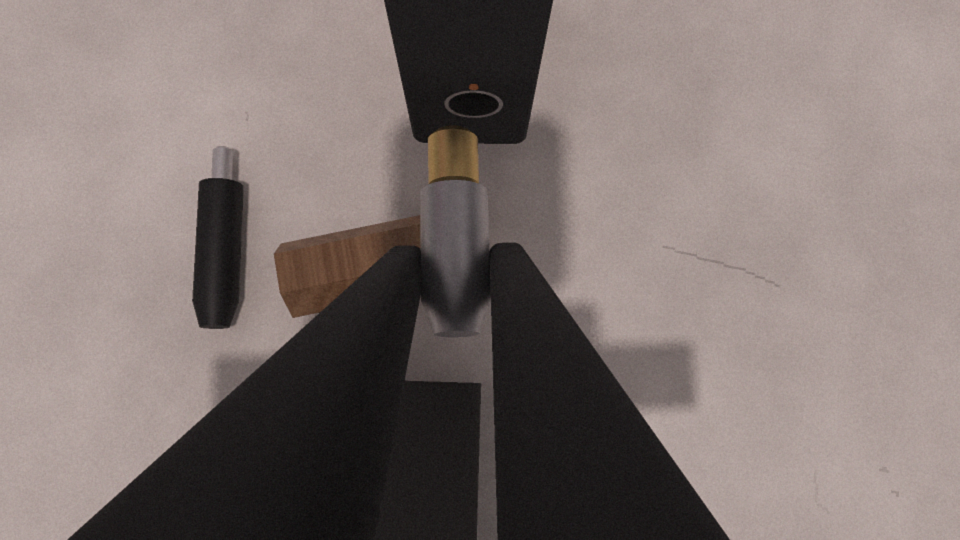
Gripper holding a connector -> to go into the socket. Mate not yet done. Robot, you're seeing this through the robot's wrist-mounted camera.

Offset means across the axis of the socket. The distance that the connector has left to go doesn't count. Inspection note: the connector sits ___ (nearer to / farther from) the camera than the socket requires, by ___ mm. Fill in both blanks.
Nearer to, 1 mm

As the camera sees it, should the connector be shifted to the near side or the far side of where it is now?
the far side

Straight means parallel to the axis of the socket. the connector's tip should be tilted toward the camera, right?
yes

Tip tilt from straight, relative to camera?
2° away from the camera.

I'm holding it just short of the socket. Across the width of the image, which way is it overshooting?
To the left.

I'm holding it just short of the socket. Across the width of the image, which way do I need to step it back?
To the right.

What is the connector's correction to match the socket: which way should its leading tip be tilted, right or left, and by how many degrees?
Right, 2 degrees
